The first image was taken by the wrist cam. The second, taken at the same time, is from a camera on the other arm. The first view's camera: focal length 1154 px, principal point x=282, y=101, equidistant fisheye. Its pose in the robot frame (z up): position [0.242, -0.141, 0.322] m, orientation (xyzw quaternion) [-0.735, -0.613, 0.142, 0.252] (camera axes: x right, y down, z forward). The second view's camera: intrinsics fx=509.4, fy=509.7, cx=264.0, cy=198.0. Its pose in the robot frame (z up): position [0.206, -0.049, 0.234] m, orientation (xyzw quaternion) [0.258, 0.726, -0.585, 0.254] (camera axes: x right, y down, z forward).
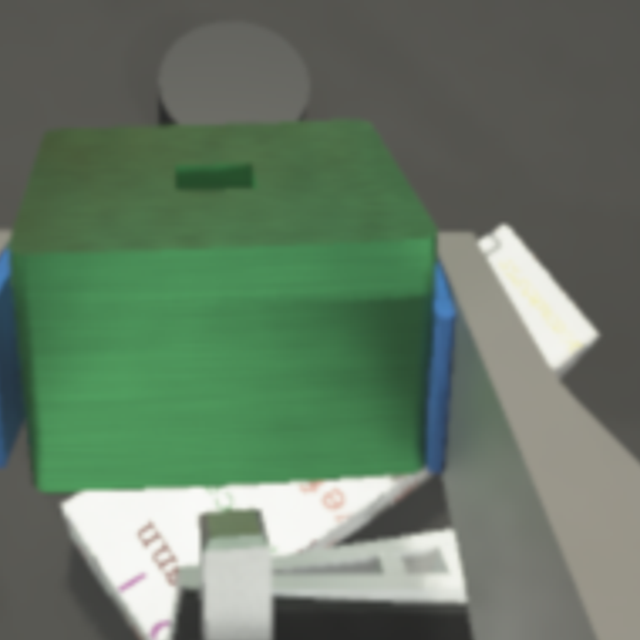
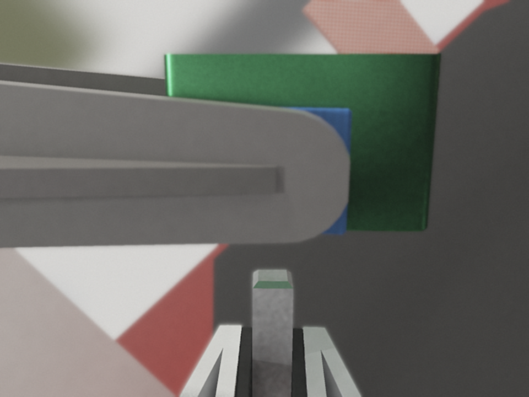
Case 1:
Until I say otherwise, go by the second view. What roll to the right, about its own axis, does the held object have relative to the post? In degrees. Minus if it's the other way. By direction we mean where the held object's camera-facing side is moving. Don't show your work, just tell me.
-3
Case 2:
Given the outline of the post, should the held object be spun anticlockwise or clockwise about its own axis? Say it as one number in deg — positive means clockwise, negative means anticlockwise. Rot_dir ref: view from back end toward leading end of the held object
-3
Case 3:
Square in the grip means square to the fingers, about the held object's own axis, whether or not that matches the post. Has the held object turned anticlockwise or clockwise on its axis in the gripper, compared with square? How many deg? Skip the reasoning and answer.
6° anticlockwise
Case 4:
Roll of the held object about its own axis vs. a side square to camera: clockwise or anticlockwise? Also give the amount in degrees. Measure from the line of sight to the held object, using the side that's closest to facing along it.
1° anticlockwise
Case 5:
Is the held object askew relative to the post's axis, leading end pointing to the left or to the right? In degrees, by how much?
0°
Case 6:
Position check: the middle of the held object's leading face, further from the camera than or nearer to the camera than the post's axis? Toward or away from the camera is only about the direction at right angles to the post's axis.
further
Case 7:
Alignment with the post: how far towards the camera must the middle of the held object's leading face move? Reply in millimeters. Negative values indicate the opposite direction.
0.7
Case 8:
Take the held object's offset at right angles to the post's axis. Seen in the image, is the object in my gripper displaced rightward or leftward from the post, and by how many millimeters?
Rightward, 3.7 mm
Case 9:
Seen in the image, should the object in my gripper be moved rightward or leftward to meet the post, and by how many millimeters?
Leftward, 3.7 mm
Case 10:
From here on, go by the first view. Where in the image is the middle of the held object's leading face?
x=220, y=392
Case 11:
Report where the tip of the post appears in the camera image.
x=233, y=522
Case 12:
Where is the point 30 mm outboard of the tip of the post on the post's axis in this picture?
x=226, y=242
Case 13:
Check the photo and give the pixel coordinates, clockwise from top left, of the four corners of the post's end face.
x=206, y=510, x=254, y=507, x=260, y=534, x=211, y=538
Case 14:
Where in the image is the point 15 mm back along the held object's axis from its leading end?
x=216, y=248
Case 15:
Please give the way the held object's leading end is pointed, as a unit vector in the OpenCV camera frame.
[0.00, 0.97, 0.26]
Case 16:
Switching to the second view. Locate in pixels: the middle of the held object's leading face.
x=296, y=198
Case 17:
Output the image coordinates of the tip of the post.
x=272, y=275
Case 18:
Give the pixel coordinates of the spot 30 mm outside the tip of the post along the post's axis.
x=274, y=90
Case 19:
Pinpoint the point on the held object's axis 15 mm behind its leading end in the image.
x=297, y=103
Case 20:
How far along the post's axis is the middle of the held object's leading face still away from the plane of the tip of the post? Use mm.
13.0 mm
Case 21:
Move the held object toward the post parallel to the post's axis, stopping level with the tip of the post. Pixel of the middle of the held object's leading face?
x=294, y=274
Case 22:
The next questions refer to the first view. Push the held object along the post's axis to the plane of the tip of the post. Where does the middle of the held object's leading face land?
x=223, y=502
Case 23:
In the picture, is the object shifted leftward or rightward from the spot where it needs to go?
It's shifted leftward.
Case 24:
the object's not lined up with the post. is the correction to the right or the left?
to the right
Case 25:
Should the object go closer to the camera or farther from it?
Closer
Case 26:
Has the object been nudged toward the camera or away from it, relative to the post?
Away from it
